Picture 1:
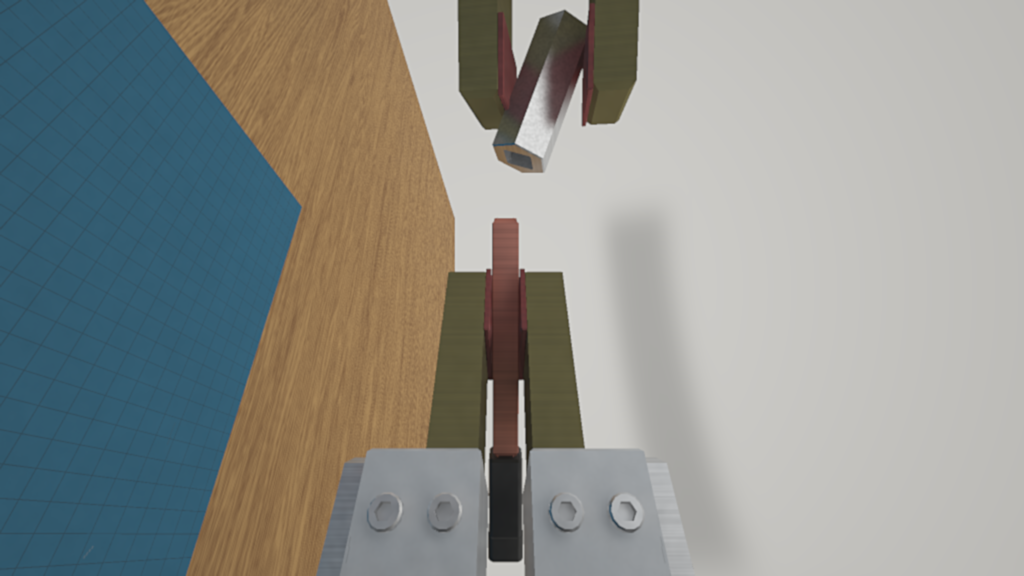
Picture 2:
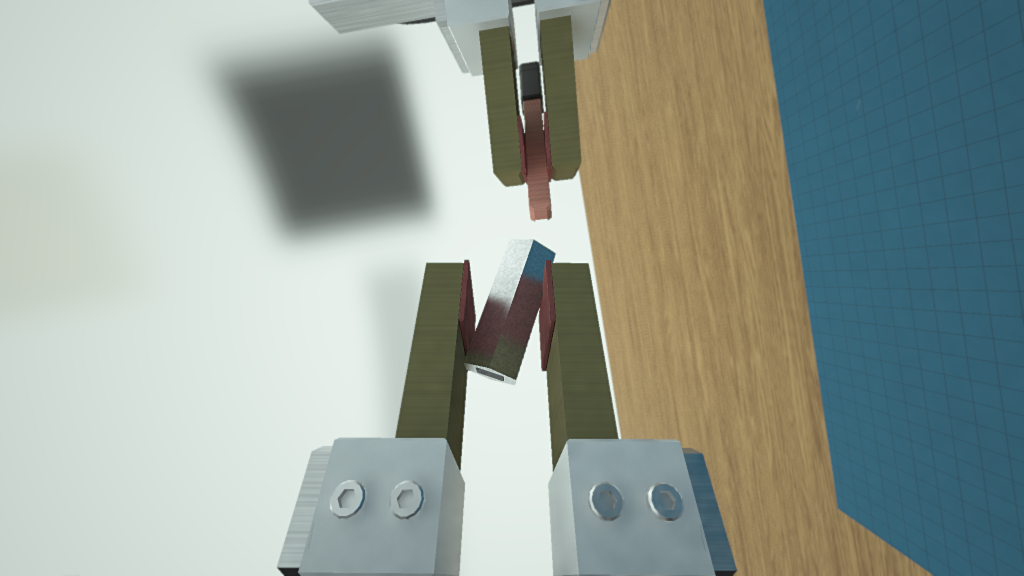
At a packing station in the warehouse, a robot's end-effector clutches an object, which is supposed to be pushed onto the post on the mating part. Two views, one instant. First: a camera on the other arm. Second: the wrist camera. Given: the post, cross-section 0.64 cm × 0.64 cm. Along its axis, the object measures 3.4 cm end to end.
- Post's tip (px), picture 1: [505, 218]
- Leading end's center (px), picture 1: [518, 160]
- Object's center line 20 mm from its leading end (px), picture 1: [546, 84]
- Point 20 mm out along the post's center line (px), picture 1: [505, 133]
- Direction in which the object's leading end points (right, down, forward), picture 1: [-0.34, 0.94, -0.09]
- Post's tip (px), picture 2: [540, 215]
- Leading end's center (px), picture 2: [531, 252]
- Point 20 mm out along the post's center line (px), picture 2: [545, 270]
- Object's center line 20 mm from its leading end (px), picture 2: [508, 320]
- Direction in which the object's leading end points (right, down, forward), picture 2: [0.31, -0.87, 0.38]
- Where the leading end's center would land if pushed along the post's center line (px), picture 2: [529, 215]
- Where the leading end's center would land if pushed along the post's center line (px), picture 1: [518, 218]
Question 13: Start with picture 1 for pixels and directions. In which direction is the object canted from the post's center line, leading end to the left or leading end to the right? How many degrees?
20° left
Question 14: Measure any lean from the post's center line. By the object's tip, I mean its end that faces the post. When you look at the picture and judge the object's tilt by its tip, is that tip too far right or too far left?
The tip is too far left.
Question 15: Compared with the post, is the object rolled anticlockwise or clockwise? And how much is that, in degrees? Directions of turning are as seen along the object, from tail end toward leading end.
11° clockwise
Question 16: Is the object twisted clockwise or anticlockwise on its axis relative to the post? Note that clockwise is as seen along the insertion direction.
Clockwise
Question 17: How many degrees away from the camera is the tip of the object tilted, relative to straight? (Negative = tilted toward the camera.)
-9°
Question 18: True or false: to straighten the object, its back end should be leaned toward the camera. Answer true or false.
true
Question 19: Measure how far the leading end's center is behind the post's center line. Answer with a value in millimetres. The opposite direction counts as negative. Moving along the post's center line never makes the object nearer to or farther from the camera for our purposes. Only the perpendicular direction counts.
0
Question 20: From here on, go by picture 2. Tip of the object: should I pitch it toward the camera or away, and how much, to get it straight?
Away, 10°
